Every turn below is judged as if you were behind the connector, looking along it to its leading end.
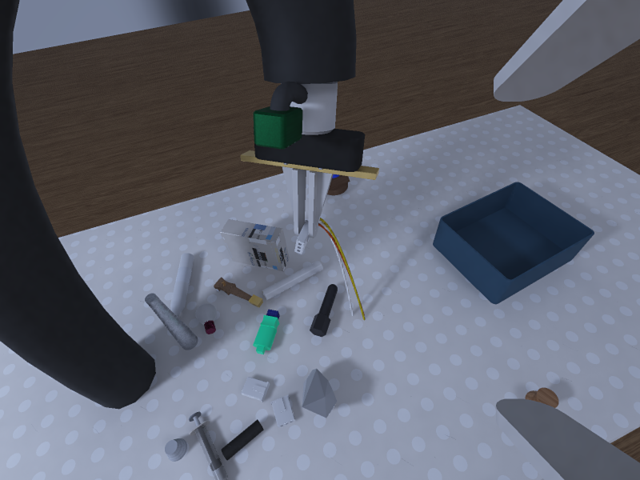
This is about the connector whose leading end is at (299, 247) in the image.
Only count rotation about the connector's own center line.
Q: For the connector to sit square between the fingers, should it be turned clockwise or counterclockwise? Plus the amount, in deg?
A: 13° clockwise
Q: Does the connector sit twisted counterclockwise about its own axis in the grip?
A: Yes
